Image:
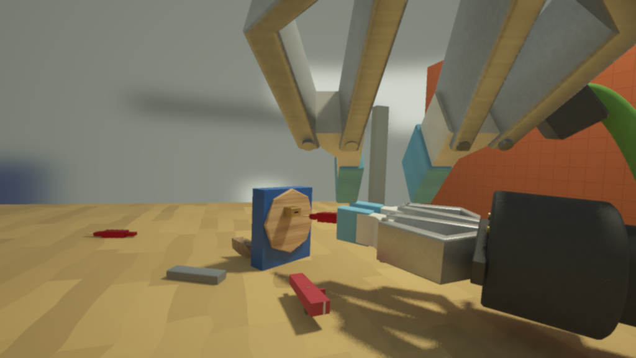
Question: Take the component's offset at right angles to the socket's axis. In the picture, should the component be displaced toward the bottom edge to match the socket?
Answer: No
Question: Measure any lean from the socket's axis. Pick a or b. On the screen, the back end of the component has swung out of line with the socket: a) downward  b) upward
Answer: b
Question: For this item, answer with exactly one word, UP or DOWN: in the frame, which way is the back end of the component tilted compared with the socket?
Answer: UP
